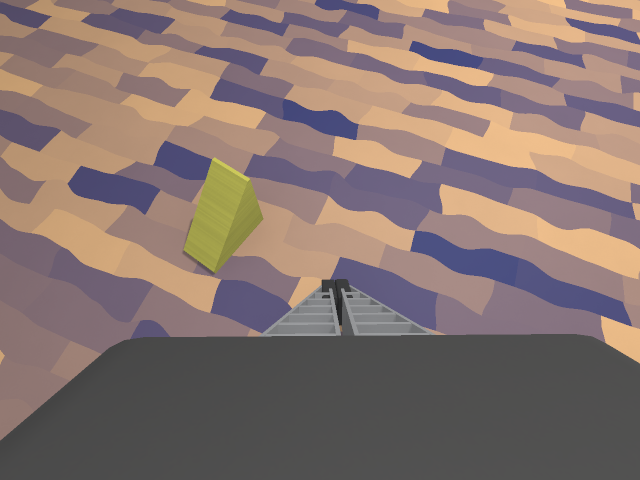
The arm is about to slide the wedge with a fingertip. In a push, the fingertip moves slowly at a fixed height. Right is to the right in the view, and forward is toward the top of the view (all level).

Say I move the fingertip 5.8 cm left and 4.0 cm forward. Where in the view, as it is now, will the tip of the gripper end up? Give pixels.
[237, 226]

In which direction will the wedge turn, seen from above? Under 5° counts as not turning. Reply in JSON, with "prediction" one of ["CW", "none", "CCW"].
{"prediction": "none"}

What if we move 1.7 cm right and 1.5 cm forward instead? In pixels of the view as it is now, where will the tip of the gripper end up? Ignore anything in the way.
[363, 267]

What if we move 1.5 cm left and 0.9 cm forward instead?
[307, 275]

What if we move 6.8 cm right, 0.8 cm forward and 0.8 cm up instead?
[461, 272]

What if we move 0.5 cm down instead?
[334, 294]
